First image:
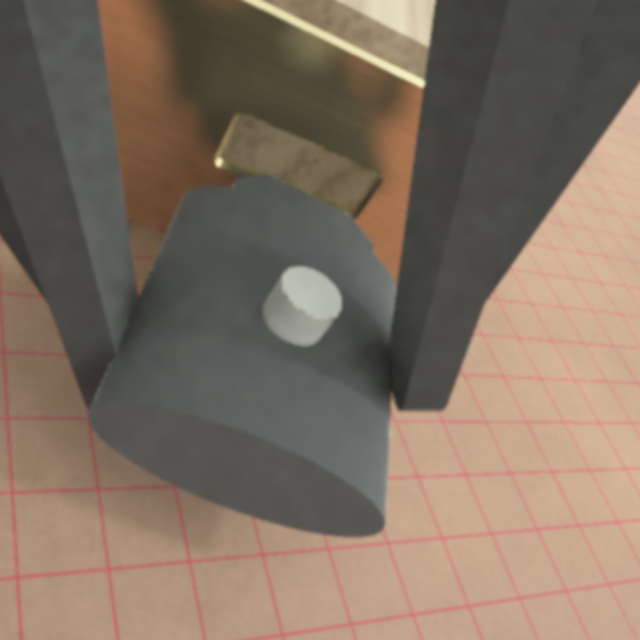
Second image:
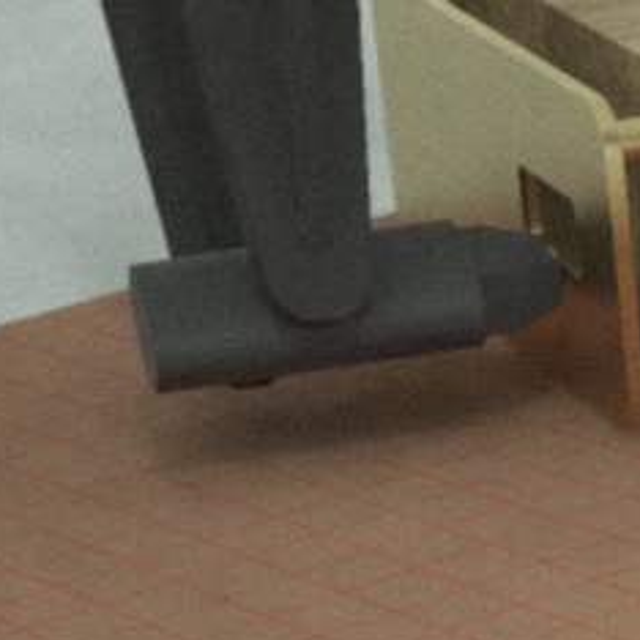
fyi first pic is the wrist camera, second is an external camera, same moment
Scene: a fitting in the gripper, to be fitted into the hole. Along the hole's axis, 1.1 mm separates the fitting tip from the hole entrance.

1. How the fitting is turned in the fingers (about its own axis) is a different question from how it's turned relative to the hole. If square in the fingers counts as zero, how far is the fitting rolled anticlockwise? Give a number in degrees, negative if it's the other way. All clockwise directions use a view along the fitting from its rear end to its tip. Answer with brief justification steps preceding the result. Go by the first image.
Across its tip, its midline runs from (257, 186) to (343, 228)
Square in the fingers, that would run from (253, 203) to (349, 211)
So it's rolled about 25° clockwise
Final answer: -25

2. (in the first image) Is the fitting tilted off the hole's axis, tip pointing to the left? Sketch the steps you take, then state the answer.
Tip at (300, 207)
30 mm back along its center line: (267, 357)
If it were straight, that would be at (293, 369)
The difference has a component of 26.0 px to the left
At about 8.86 px/mm, that's 26.0 / 8.86 = 2.9 mm
Its rear end leans asin(2.9 / 30) = 6° that way, so its tip points to the right
Final answer: no

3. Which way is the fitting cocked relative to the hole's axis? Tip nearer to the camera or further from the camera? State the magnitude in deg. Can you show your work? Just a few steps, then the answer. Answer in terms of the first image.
If it were straight, the fitting would be seen about 37° from end-on
It's seen about 34° from end-on
Its rear end leans 37 - 34 = 3° nearer to the camera, so its tip points further from the camera
Final answer: further, 3°

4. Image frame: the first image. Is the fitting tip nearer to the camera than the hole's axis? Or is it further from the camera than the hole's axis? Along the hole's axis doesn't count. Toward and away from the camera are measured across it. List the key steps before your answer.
The first image: tip at (300, 207), hole at (299, 169)
The second image: tip at (550, 269), hole at (548, 220)
Let g be the gap along the axis, d the offset away from the first image's camera, and s the offset to the right in the first image
s ≈ 0.4 mm
In the first image it looks 5.2 mm out along the axis: 0.56 g + 0.83 d = 5.2
In the second image it looks 0.8 mm out along the axis: 0.97 g - 0.04 d - 0.25 s = 0.8
Solving: g = 1.2 mm, d = 5.5 mm
Final answer: further

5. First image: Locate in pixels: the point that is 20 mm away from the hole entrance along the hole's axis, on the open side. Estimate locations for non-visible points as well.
(294, 267)

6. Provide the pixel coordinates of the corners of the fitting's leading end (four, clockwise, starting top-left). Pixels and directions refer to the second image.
(537, 233), (558, 261), (563, 305), (541, 276)

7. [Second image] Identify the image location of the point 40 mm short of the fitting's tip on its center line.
(197, 321)

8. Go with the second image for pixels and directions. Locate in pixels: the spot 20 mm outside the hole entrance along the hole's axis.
(377, 252)

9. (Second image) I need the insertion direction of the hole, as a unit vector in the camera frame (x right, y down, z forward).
[0.97, -0.20, 0.15]

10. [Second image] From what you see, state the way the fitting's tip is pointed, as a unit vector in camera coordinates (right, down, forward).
[0.99, -0.15, 0.05]

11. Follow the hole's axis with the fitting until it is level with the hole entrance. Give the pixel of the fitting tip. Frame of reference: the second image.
(559, 267)

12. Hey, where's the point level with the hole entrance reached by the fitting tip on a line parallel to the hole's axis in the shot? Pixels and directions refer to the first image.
(301, 202)

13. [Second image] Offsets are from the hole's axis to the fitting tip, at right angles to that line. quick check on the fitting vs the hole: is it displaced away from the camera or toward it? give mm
toward the camera, 1.3 mm

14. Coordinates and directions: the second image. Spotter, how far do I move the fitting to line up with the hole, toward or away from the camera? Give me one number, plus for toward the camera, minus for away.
-1.3 mm
